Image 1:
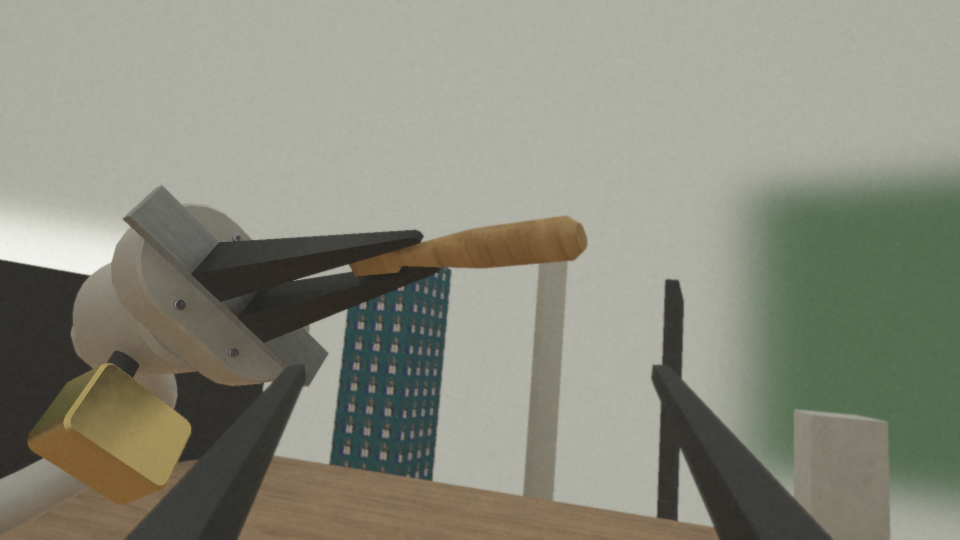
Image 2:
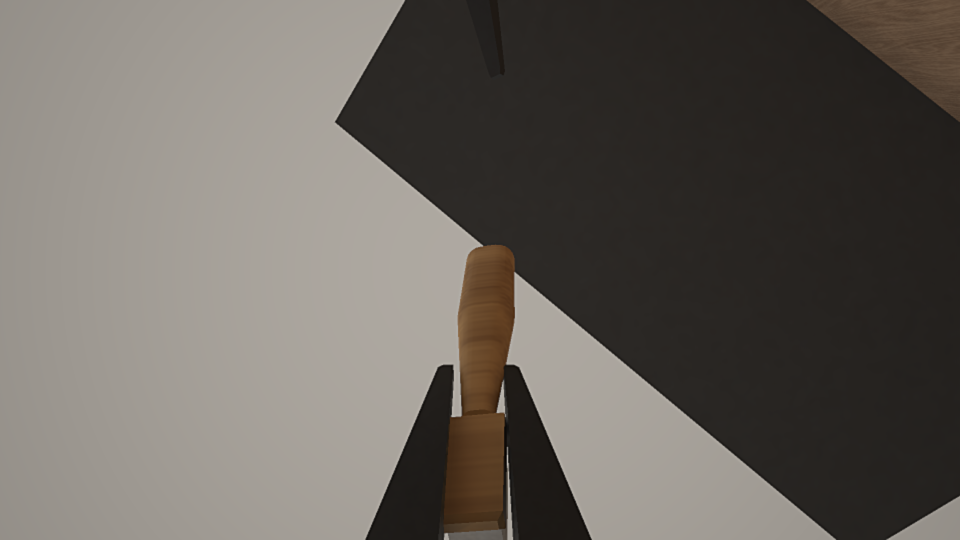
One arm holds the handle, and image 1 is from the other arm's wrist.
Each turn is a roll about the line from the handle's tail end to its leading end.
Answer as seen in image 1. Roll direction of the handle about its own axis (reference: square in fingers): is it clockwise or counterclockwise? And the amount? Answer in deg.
9° clockwise
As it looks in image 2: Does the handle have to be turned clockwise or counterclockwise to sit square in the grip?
Clockwise
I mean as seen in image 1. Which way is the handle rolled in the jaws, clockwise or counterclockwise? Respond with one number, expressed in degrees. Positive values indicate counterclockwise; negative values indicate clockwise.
-9
